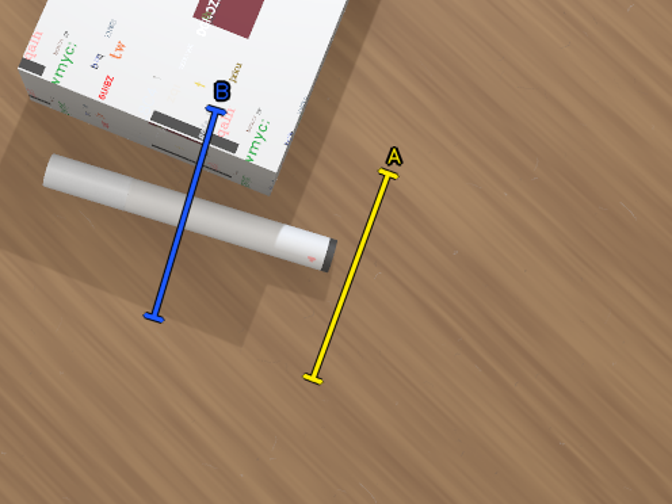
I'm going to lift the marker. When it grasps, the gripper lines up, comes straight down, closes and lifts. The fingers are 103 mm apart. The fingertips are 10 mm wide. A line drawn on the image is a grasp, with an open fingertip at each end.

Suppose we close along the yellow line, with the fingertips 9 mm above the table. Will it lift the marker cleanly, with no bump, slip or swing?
No
